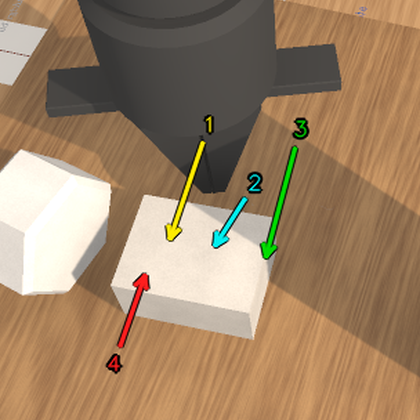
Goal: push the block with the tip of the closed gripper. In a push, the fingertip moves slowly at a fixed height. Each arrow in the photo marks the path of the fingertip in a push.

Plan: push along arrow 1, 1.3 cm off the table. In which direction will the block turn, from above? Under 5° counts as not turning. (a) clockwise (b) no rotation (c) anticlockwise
c
